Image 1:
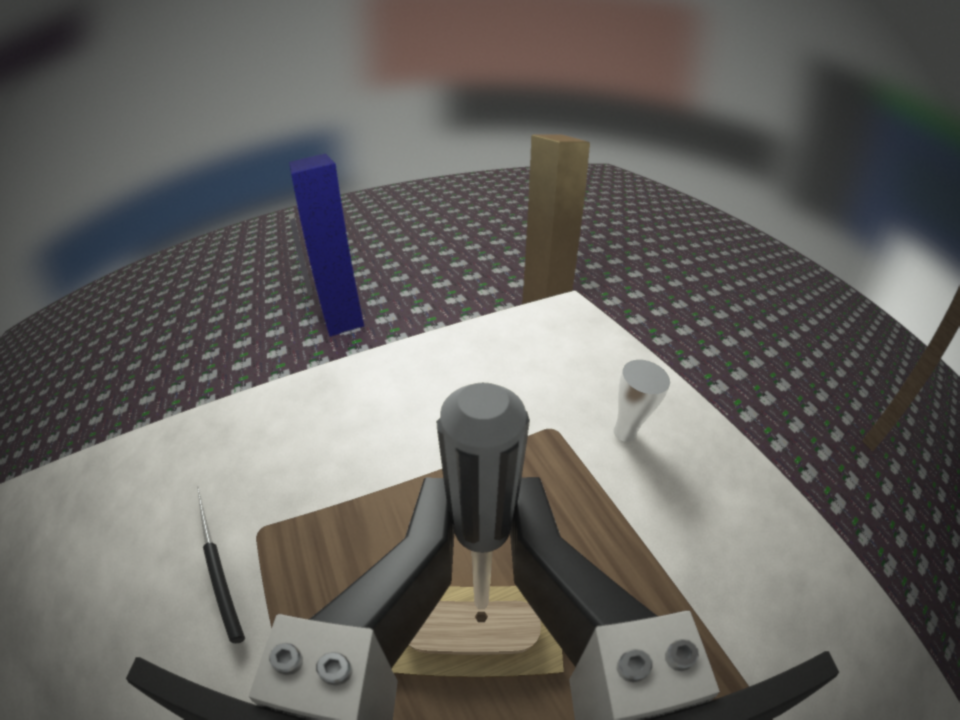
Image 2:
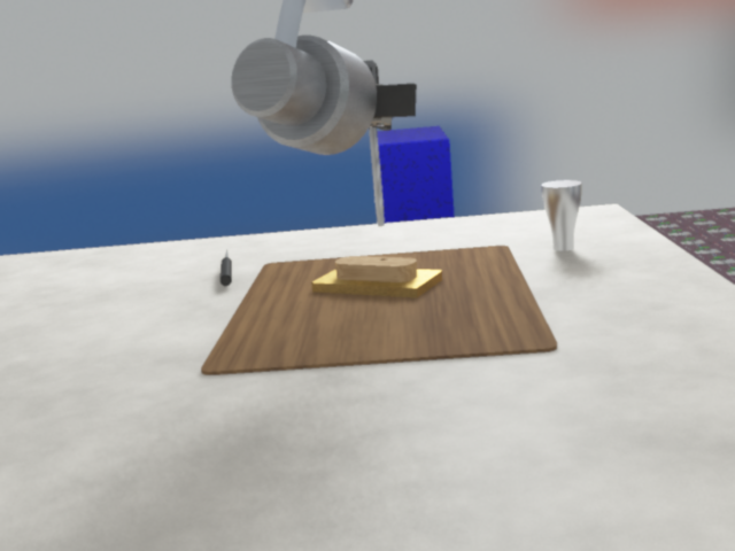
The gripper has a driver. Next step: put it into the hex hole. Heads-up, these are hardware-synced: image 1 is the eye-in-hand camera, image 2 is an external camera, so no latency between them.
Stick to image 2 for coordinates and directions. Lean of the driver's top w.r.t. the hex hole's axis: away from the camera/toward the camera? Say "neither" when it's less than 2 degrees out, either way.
neither
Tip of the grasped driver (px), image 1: (481, 604)
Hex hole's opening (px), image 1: (481, 616)
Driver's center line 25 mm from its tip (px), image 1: (481, 588)
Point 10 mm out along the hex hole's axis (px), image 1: (481, 612)
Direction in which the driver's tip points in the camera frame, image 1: [0.01, 0.75, 0.66]
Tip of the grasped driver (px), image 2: (381, 226)
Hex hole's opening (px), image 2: (383, 259)
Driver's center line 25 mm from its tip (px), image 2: (378, 194)
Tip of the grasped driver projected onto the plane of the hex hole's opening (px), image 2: (383, 259)
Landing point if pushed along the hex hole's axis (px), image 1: (481, 616)
